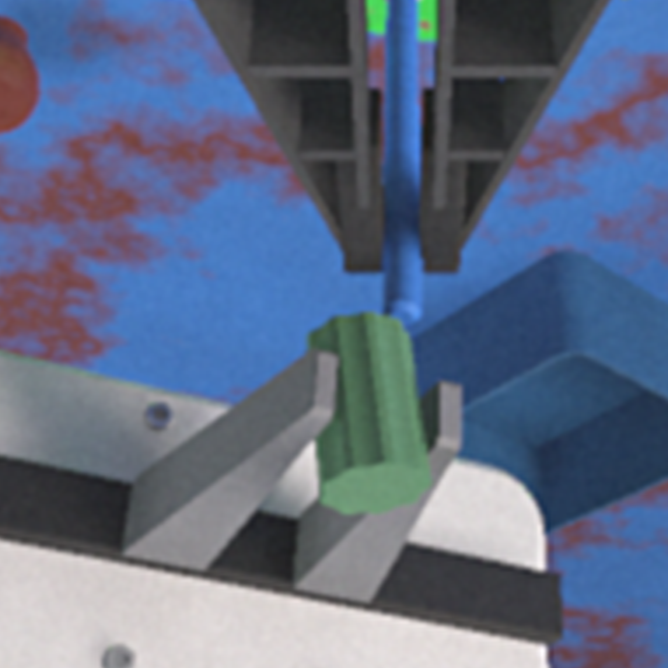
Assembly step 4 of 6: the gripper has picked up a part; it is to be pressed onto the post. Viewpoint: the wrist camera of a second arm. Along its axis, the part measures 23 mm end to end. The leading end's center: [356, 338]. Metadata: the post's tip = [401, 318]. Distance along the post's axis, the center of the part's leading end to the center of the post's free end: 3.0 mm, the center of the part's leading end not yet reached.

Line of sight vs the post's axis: 53.4 degrees
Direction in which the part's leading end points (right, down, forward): [-0.13, -0.79, 0.60]

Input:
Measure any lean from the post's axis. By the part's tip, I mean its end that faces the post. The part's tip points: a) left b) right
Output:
a

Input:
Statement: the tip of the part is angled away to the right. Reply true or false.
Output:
false

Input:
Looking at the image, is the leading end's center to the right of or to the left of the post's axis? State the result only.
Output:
Left
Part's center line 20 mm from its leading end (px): [372, 469]
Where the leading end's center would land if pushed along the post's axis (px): [356, 321]
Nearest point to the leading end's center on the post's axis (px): [401, 335]
